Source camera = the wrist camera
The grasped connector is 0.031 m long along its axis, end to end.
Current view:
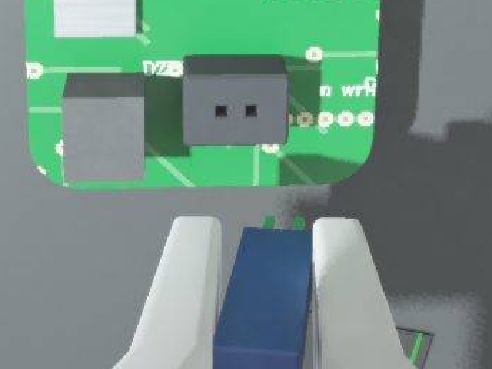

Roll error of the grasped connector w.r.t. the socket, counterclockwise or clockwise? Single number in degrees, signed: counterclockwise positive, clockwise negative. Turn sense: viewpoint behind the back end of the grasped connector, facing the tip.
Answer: 1
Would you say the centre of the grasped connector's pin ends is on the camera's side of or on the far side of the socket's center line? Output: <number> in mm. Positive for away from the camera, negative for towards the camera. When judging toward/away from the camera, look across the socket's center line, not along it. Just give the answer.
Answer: 14.0
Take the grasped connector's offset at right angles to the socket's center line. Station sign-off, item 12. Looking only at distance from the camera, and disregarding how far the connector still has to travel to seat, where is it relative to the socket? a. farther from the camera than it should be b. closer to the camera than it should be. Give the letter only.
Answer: a
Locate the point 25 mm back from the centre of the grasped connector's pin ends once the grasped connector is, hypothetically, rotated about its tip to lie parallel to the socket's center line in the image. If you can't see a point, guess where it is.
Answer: (315, 346)
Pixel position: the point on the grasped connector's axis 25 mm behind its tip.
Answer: (261, 338)
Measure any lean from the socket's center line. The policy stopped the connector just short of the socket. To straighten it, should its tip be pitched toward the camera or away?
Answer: Its tip should be pitched toward the camera.
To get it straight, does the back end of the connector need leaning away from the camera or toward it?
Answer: Away from the camera
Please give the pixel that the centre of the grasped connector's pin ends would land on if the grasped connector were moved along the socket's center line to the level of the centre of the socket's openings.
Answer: (283, 213)
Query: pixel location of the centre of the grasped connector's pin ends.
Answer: (284, 220)
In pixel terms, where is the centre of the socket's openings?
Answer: (236, 111)
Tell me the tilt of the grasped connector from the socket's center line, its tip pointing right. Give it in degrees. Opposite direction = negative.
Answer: 11
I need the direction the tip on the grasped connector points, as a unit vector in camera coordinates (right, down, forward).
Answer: [0.13, -0.21, 0.97]
